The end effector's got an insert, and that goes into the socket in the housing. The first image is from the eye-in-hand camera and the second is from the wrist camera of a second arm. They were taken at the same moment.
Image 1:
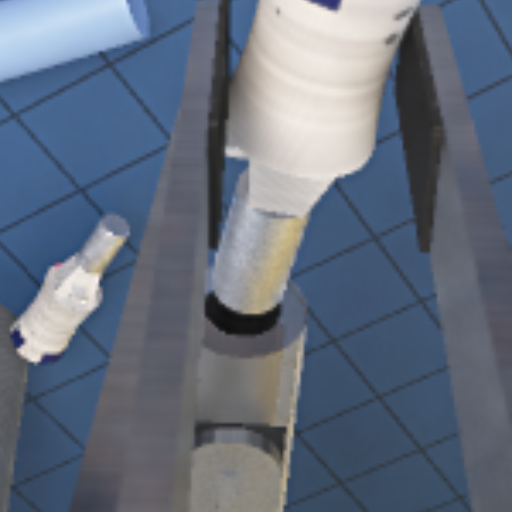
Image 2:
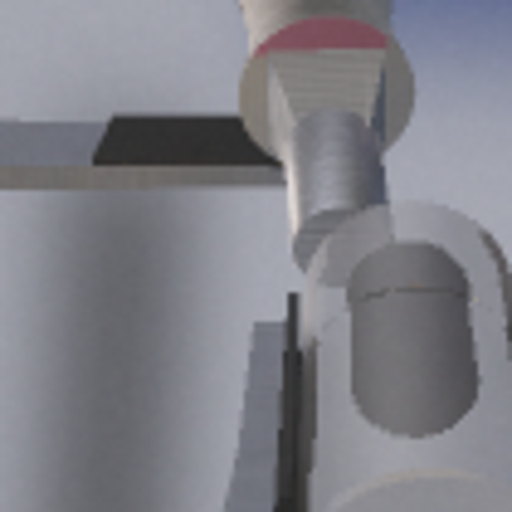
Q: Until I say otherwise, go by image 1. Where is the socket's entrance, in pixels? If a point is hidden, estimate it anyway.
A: [242, 307]
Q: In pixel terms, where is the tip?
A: [246, 286]
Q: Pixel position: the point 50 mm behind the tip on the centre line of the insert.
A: [316, 61]
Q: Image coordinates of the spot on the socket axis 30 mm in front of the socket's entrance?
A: [254, 179]
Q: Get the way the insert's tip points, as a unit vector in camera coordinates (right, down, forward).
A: [-0.22, 0.82, 0.53]
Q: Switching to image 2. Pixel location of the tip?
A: [343, 248]
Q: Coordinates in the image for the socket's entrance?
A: [408, 295]
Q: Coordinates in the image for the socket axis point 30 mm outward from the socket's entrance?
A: [400, 190]
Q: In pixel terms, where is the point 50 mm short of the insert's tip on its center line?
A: [322, 55]
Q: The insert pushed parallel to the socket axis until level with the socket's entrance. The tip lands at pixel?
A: [343, 295]
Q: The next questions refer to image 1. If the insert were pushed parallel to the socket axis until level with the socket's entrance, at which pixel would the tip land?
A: [241, 338]
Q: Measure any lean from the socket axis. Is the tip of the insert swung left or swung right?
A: It's swung left.
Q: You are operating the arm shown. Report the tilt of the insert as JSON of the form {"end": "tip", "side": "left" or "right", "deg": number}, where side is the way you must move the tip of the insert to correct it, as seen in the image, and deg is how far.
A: {"end": "tip", "side": "right", "deg": 8.7}
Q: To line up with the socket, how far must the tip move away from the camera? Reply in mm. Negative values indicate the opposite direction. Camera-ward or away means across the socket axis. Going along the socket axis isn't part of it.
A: 7.6
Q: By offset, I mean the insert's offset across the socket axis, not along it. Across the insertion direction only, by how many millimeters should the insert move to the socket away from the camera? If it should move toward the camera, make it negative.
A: +7.6 mm
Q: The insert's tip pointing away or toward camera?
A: away
